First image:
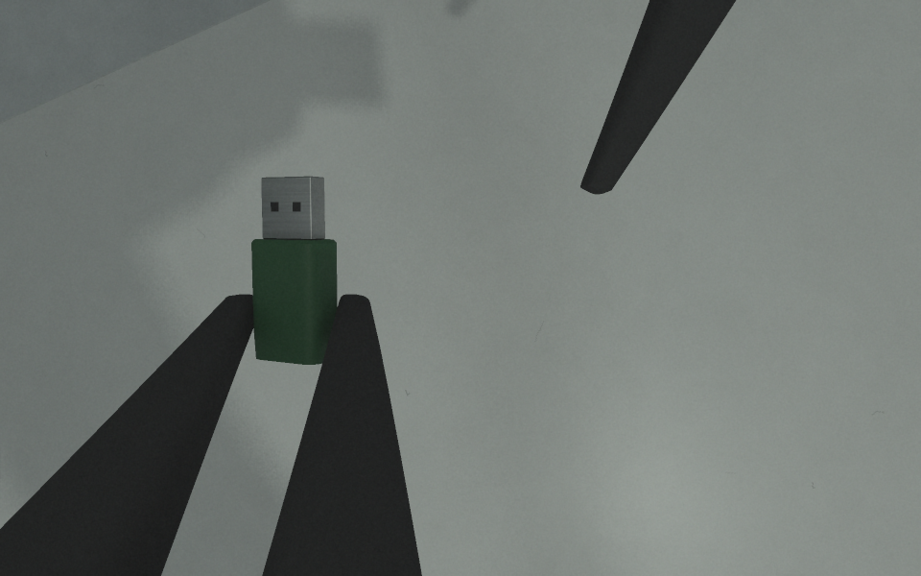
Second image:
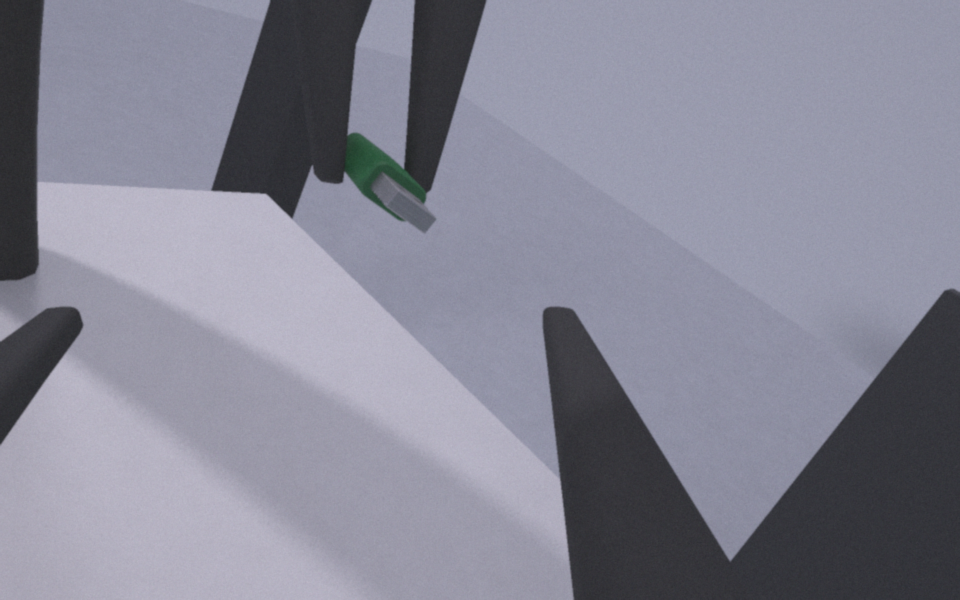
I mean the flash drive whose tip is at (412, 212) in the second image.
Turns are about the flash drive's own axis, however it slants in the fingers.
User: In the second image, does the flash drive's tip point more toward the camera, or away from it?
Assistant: Toward
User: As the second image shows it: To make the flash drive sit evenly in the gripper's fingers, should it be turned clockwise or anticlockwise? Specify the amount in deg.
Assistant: Anticlockwise, 26°
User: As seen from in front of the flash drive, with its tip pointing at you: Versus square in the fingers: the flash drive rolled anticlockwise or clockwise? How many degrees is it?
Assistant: Clockwise, 26°
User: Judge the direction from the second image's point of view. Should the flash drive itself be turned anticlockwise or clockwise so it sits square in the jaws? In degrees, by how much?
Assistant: Anticlockwise, 26°
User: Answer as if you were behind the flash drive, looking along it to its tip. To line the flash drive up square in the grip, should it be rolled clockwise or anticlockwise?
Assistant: Clockwise
